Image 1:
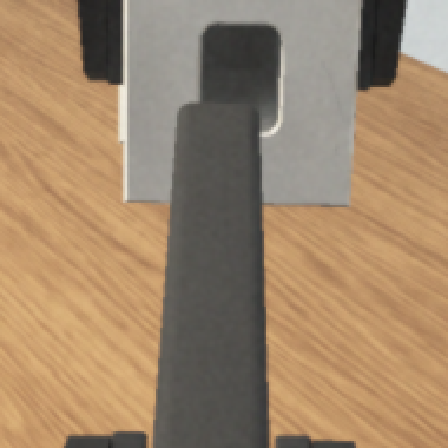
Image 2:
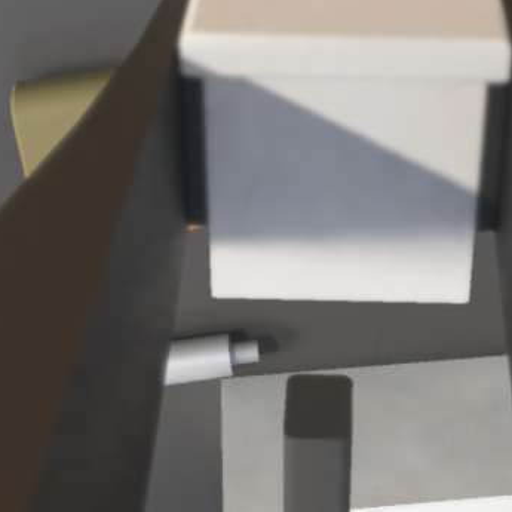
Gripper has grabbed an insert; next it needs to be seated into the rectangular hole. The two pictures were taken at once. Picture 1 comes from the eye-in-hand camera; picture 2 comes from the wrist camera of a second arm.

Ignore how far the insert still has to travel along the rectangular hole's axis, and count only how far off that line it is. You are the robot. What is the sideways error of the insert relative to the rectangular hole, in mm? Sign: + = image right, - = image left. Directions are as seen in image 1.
-2.0 mm
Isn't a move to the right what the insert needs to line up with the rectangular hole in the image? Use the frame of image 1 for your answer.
Yes
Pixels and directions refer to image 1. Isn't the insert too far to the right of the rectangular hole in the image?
No
